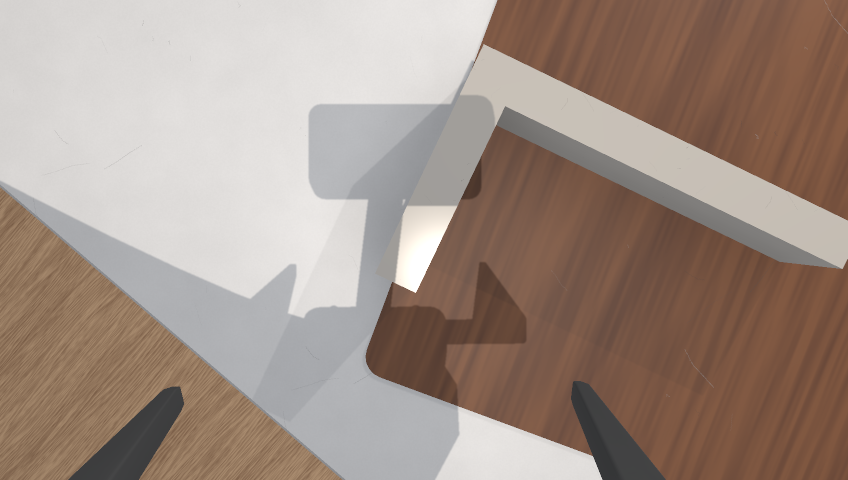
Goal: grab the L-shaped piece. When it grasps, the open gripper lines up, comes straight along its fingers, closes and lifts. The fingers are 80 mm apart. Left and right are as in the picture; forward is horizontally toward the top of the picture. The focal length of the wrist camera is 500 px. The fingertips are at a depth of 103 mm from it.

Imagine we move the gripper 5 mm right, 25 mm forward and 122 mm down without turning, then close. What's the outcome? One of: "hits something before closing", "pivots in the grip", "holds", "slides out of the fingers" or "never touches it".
pivots in the grip

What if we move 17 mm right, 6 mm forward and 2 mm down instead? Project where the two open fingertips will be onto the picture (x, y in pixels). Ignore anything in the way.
(268, 361) and (651, 356)

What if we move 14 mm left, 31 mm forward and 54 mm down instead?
(218, 235) and (475, 232)
